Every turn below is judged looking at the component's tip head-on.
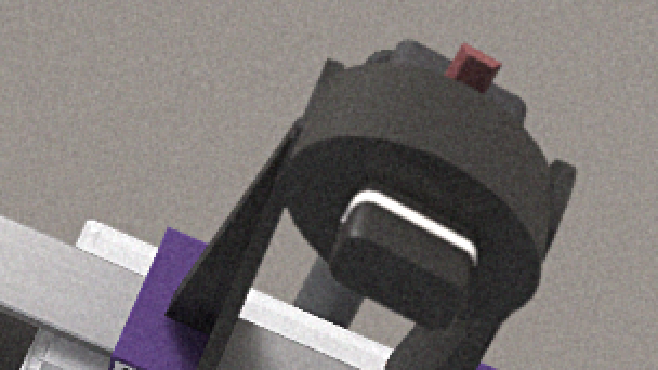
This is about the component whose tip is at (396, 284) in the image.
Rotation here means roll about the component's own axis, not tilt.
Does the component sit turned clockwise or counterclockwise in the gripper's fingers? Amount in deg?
clockwise, 4.7°

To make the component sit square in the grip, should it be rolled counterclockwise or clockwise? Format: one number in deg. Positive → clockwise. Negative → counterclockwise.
-4.7
